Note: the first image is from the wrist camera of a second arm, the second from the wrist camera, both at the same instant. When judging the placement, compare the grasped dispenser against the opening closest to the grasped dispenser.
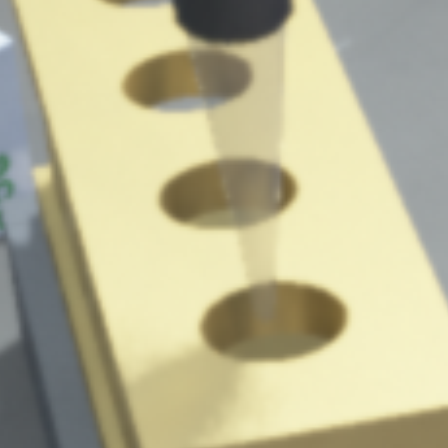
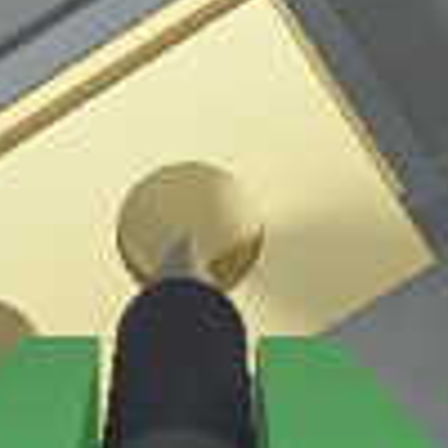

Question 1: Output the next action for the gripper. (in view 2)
It's lined up and straight, so push it straight in.
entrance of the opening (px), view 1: (274, 321)
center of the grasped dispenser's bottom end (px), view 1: (265, 315)
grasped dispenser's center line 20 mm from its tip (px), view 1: (247, 140)
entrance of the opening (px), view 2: (189, 233)
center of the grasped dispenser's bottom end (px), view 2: (183, 244)
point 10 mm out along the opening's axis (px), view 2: (189, 258)
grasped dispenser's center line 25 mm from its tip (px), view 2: (181, 313)
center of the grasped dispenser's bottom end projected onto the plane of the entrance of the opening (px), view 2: (183, 243)
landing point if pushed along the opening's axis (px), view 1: (265, 316)
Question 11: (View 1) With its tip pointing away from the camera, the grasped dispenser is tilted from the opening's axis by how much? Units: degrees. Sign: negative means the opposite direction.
0
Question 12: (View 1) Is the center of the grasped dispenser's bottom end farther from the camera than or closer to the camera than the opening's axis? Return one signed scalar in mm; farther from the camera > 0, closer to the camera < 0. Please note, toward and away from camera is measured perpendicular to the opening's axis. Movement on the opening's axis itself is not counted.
1.0
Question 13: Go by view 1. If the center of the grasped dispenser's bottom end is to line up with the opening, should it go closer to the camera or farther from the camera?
closer
